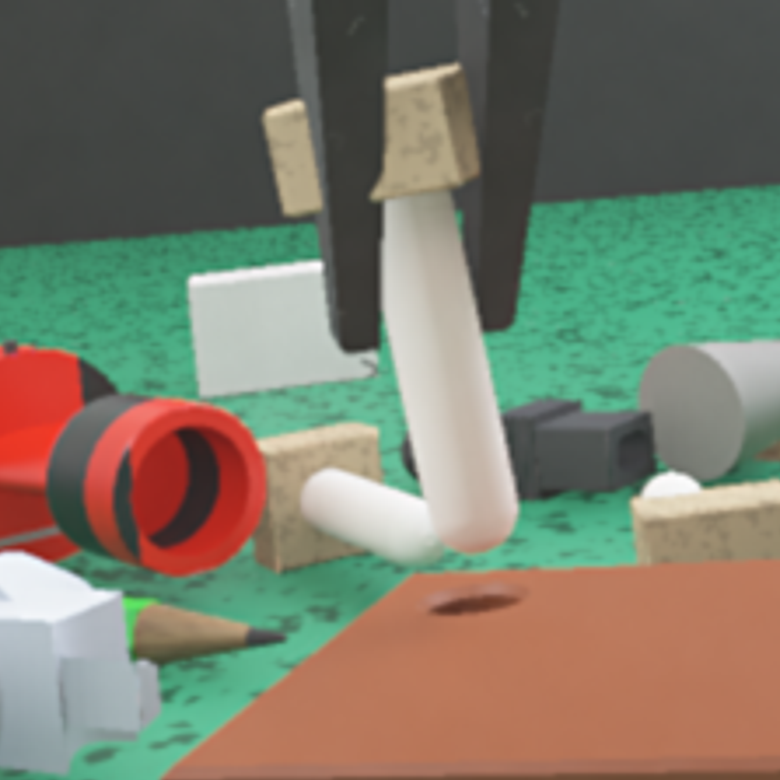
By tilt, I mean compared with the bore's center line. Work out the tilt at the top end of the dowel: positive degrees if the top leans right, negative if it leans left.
-6°
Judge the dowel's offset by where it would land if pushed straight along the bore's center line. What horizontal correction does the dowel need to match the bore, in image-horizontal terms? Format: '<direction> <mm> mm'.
left 1 mm
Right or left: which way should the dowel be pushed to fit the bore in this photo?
It should be pushed to the left.
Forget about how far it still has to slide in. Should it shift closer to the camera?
No
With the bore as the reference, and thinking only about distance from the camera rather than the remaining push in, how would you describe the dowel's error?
Closer to the camera than the target
